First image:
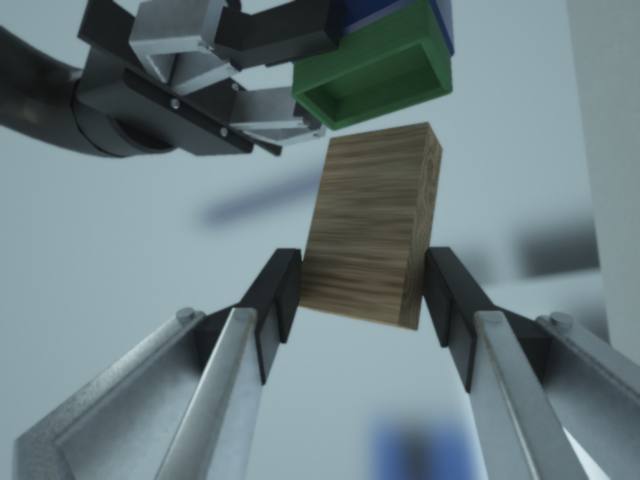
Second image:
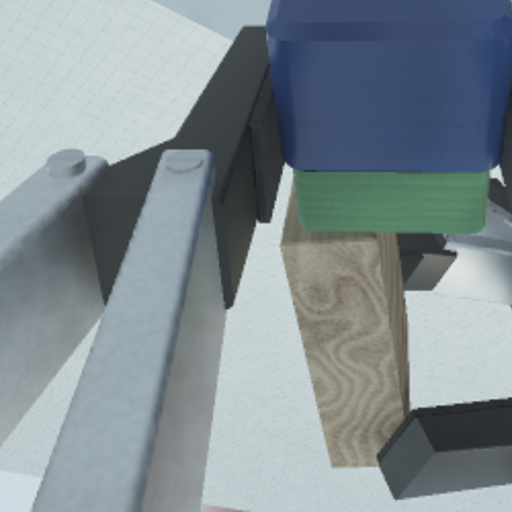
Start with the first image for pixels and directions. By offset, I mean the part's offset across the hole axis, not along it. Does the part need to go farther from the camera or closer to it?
Closer to the camera, by 10.9 mm.

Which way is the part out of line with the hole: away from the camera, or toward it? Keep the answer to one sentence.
It is out of line away from the camera.

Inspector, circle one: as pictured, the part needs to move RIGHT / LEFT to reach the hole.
Left

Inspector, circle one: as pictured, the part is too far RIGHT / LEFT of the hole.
Right

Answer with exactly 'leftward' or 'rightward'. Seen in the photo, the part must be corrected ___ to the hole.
leftward

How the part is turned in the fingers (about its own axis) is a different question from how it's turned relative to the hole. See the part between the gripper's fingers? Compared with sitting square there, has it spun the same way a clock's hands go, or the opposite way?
It has spun the opposite way to a clock's hands, by 27°.

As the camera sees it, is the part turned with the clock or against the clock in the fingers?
against

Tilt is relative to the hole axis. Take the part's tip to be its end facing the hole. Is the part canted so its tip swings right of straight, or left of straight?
Right

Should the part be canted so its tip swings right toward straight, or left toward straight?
Left

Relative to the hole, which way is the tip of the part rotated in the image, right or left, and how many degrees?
Right, 10 degrees

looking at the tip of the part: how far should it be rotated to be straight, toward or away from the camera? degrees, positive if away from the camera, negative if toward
-2°

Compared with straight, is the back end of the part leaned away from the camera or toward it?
Toward the camera
